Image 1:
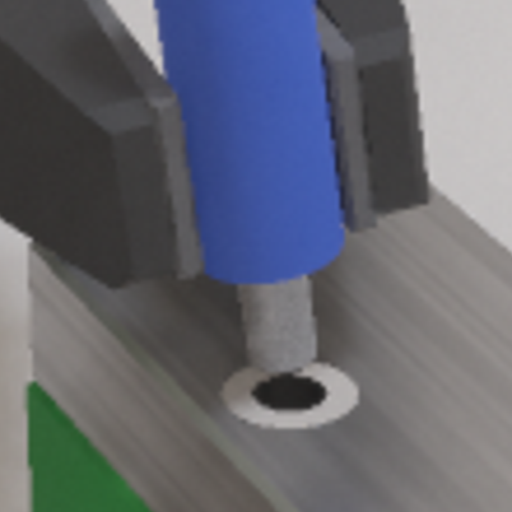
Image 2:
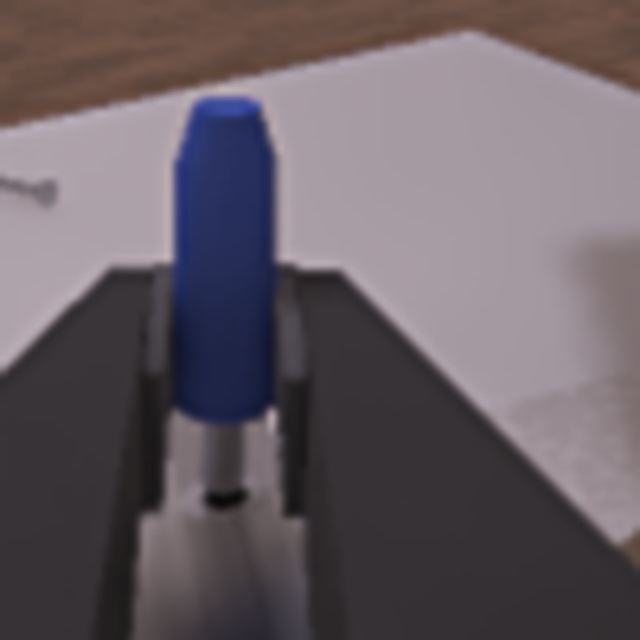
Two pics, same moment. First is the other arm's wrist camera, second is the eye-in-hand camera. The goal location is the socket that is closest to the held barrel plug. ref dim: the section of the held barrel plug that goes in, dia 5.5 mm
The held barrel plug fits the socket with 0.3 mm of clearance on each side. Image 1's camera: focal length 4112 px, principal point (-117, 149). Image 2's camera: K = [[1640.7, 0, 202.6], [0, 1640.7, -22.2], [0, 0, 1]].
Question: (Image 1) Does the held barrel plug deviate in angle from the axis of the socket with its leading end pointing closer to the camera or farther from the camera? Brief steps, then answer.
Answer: If it were straight, the held barrel plug would be seen about 61° from end-on
It's seen about 59° from end-on
Its rear end leans 61 - 59 = 2° closer to the camera, so its leading end points farther from the camera
So: farther
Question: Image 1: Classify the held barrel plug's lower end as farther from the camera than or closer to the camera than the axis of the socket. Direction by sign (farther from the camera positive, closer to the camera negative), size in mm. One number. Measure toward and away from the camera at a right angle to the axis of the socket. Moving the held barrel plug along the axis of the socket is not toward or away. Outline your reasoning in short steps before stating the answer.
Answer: Image 1: leading end at (284, 362), socket at (289, 394)
Image 2: leading end at (222, 486), socket at (225, 497)
Let g be the gap along the axis, d the offset away from image 1's camera, and s the offset to the right in image 1
s ≈ -0.4 mm
In image 1 it looks 2.5 mm out along the axis: 0.87 g + 0.5 d = 2.5
In image 2 it looks 1.2 mm out along the axis: 0.87 g - 0.46 d + 0.19 s = 1.2
Solving: g = 2.1 mm, d = 1.3 mm
So: +1.3
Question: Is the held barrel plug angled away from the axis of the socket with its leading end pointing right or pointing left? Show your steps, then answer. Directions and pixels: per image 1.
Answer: Leading end at (284, 362)
30 mm back along its center line: (237, 31)
If it were straight, that would be at (281, 22)
The difference has a component of 43.1 px left
At about 13.07 px/mm, that's 43.1 / 13.07 = 3.3 mm
Its rear end leans asin(3.3 / 30) = 6° that way, so its leading end points right
So: right
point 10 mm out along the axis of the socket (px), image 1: (288, 284)
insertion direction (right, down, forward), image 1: [0.05, 0.89, 0.44]
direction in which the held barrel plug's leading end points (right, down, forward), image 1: [0.16, 0.87, 0.46]
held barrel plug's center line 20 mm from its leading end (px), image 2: (224, 330)
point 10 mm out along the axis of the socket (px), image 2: (216, 421)
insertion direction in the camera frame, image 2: [0.11, 0.97, 0.21]
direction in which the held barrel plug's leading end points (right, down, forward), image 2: [-0.01, 0.98, 0.21]
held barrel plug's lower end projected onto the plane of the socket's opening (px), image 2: (224, 503)
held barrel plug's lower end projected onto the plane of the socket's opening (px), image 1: (284, 386)
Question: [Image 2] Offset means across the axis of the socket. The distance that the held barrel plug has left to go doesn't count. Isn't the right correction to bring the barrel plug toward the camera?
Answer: No
